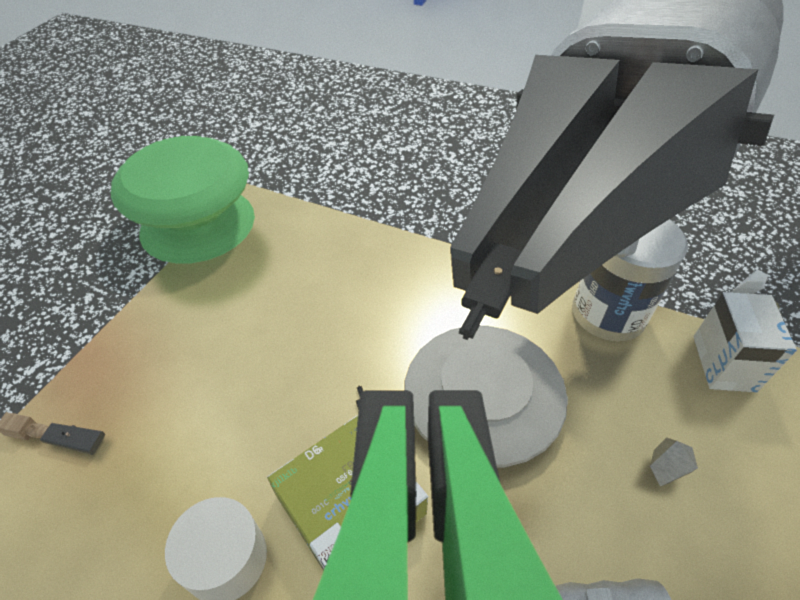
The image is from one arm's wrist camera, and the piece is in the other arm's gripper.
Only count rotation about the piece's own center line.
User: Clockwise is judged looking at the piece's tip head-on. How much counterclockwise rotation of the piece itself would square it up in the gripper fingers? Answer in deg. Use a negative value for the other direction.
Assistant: 10

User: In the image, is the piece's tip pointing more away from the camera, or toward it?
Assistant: Toward

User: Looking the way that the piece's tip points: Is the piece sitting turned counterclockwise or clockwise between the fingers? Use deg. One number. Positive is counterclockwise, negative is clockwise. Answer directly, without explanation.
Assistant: 10
